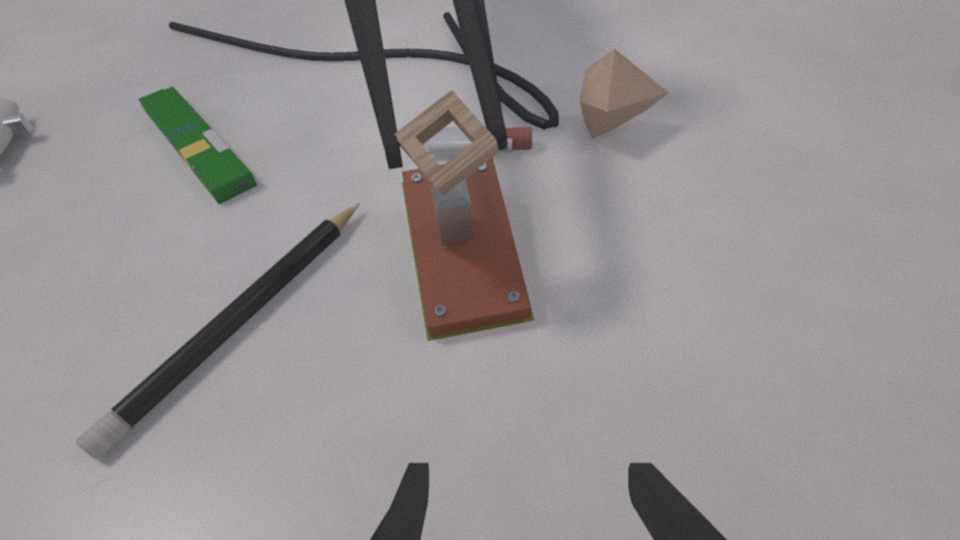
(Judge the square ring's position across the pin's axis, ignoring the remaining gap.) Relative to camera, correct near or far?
Near
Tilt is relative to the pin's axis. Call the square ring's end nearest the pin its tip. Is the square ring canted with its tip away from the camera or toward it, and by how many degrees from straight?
Tip away from the camera, 15°
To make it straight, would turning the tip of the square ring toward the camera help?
Yes
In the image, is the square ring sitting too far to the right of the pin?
Yes
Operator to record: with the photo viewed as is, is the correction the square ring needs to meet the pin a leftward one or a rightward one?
Leftward
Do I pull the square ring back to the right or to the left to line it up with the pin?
left
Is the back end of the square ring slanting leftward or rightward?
It slants leftward.
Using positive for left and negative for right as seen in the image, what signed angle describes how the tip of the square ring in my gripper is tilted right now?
-7°
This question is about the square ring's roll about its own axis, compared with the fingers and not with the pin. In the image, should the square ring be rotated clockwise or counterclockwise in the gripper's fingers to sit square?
clockwise
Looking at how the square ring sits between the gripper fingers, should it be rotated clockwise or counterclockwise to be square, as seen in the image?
Clockwise
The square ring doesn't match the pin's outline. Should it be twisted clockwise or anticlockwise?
clockwise
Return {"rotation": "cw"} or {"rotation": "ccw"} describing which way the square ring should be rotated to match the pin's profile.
{"rotation": "cw"}
